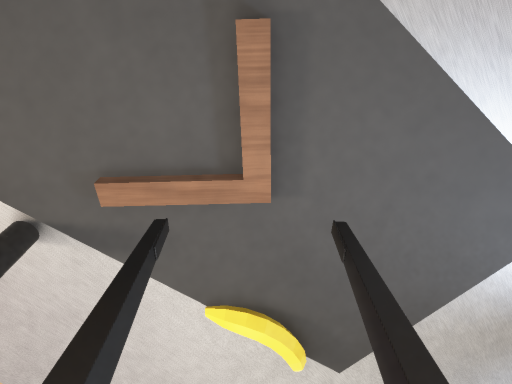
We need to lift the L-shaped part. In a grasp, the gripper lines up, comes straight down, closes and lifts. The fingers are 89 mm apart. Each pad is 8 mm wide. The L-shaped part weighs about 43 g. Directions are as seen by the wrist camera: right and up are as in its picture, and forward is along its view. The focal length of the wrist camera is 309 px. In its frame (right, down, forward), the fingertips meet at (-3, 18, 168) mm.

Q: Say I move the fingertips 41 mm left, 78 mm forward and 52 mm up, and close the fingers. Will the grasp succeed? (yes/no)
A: no
